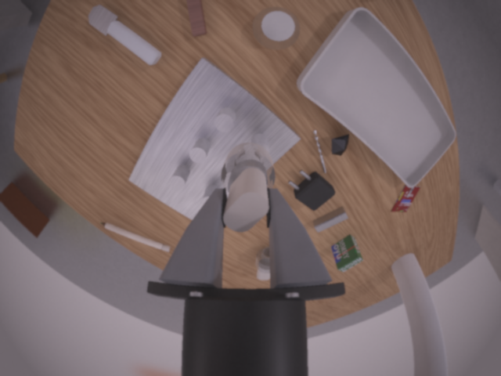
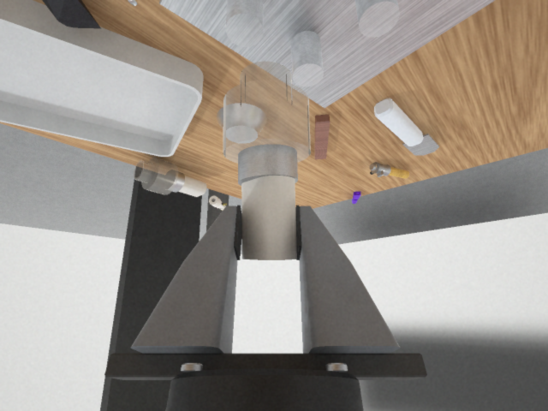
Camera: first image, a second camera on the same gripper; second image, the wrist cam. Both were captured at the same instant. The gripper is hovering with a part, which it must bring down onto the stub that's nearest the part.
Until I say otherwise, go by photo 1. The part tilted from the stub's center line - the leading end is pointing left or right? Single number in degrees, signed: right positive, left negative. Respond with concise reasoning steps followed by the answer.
Leading end at (249, 160)
50 mm back along its center line: (247, 187)
If it were straight, that would be at (247, 199)
The difference has a component of 0.2 px right
At about 1.61 px/mm, that's 0.2 / 1.61 = 0.1 mm
Its back end leans asin(0.1 / 50) = 0° that way
So: 0
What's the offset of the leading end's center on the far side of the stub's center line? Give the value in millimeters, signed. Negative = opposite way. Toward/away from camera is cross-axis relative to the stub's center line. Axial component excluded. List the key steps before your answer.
Photo 1: leading end at (249, 160), stub at (260, 151)
Photo 2: leading end at (265, 77), stub at (244, 31)
Let g be the gap along the axis, d the offset away from photo 1's camera, and s the offset to the right in photo 1
s ≈ -9.4 mm
In photo 1 it looks 7.1 mm out along the axis: 0.45 g + 0.89 d + 0.05 s = 7.1
In photo 2 it looks 16.6 mm out along the axis: 0.65 g - 0.76 d + 0.1 s = 16.6
Solving: g = 23.2 mm, d = -3.2 mm
So: -3.2
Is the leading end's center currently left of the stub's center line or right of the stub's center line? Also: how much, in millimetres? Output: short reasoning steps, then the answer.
Leading end at (249, 160), stub at (260, 151)
Gap along the axis ≈ 23.2 mm
Pushed straight on, it lands at (249, 148)
Its miss has a component of 10.1 px left
Scale that way ≈ 1.08 px/mm
Offset = 10.1 / 1.08 = 9.4 mm
So: Left, 9.4 mm
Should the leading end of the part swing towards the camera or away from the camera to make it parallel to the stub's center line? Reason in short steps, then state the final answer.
If it were straight, the part would be seen about 29° from end-on
It's seen about 19° from end-on
Its back end leans 29 - 19 = 10° towards the camera, so its leading end points away from the camera
So: Towards
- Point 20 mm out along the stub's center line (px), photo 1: (260, 161)
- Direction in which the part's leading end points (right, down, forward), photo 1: [0.02, -0.45, 0.89]
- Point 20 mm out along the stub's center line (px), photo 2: (243, 66)
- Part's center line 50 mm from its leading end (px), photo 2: (267, 188)
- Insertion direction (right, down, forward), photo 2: [-0.02, -0.95, 0.31]
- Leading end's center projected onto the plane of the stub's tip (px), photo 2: (265, 37)
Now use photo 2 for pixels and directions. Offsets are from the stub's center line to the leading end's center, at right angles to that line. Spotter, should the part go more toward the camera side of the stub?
Yes
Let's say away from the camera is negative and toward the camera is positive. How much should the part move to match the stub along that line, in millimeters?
+2.6 mm
